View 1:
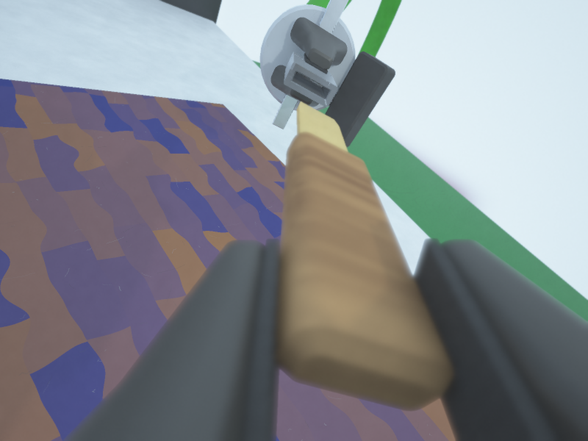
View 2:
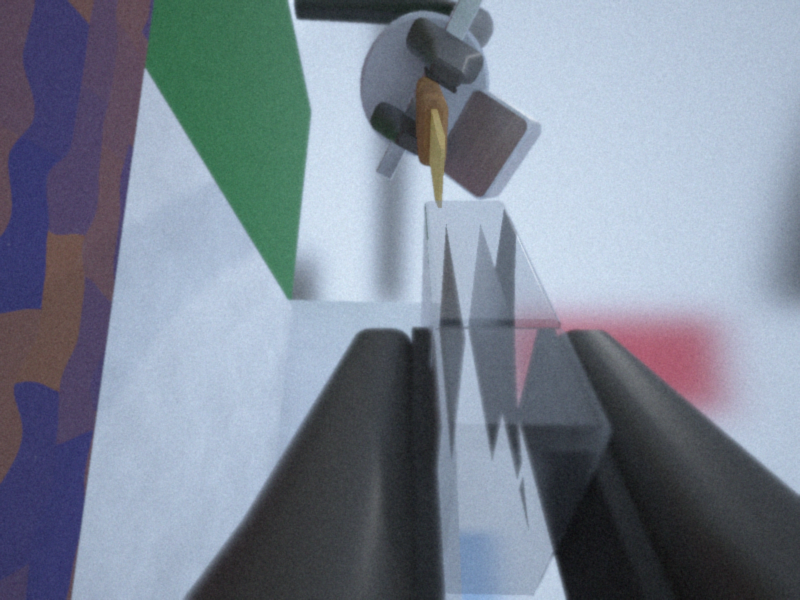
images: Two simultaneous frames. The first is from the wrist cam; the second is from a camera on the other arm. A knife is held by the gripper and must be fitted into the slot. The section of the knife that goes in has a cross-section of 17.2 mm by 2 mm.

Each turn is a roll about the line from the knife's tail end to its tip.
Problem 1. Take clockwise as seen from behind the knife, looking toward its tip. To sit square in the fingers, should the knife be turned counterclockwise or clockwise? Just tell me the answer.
Counterclockwise

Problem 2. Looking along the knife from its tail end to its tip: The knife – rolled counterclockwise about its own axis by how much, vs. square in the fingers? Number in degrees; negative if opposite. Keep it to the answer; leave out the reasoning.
-28
